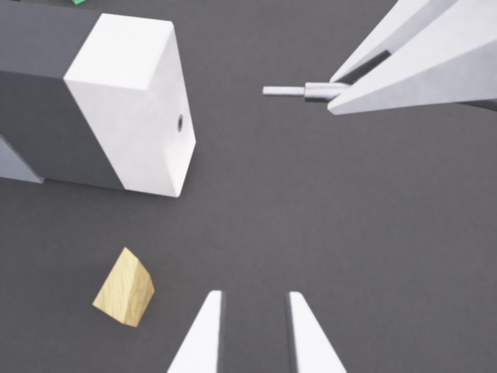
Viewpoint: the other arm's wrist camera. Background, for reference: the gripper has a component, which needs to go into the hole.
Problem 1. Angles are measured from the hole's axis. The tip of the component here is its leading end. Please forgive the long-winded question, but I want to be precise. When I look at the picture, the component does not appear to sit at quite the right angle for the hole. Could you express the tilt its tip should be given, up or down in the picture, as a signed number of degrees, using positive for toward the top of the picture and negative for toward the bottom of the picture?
+6°
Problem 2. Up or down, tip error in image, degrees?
Down 6°
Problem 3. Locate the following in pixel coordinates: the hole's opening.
x=180, y=123
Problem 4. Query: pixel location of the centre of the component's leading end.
x=262, y=91
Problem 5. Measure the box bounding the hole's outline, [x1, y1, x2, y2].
[178, 118, 181, 128]
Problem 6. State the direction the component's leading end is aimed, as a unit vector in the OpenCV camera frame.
[-0.98, -0.07, 0.19]
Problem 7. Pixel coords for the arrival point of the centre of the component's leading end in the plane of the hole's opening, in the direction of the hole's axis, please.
x=185, y=81
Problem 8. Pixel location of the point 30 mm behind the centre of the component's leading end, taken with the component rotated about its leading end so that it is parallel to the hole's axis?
x=333, y=100
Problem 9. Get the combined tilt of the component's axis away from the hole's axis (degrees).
8 deg
